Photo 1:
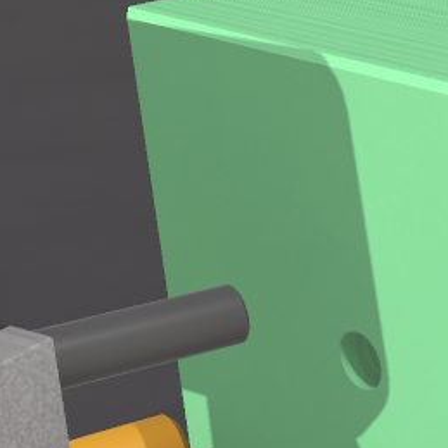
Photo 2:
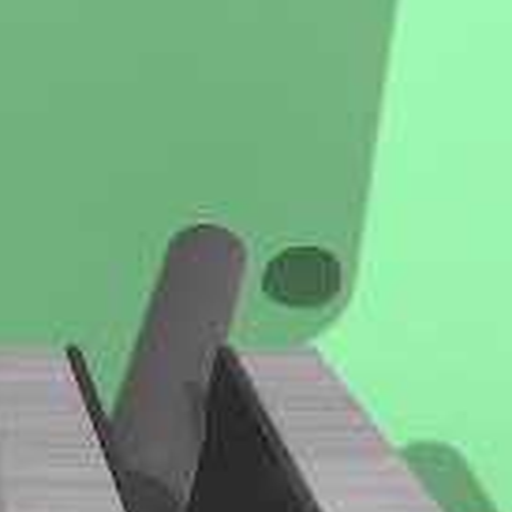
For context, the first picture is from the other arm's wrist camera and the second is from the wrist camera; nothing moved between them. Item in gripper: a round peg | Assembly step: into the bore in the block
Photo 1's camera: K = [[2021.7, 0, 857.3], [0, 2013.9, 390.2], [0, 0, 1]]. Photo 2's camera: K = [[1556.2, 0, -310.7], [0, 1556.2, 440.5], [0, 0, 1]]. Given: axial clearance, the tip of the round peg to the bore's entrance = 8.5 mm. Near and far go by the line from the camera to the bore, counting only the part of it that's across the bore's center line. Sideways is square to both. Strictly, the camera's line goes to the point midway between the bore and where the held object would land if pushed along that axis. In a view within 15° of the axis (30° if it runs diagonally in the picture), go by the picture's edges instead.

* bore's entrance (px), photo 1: [360, 360]
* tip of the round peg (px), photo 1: [237, 313]
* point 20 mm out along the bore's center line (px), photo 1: [217, 417]
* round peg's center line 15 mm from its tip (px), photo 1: [110, 344]
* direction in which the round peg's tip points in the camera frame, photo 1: [0.76, -0.26, 0.60]
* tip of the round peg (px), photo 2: [205, 257]
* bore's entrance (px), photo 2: [301, 280]
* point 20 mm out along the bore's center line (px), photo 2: [334, 392]
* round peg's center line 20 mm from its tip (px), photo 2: [173, 367]
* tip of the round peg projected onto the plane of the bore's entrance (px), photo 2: [197, 215]
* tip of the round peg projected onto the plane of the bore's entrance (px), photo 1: [296, 292]
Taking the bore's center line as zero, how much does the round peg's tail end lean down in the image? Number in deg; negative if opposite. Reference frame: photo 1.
-6
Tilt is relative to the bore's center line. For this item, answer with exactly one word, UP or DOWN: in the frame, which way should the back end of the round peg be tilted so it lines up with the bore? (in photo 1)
DOWN
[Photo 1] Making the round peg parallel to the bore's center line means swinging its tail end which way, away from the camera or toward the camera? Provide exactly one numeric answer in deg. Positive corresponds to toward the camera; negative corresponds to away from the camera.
11
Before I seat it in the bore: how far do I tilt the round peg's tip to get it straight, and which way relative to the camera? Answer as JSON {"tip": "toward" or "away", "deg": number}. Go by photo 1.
{"tip": "away", "deg": 11}
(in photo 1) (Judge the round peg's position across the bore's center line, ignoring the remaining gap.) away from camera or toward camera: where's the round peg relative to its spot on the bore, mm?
away from camera, 7 mm
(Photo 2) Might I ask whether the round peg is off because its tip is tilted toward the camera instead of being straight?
No
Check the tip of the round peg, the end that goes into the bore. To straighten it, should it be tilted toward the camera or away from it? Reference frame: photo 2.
Toward the camera
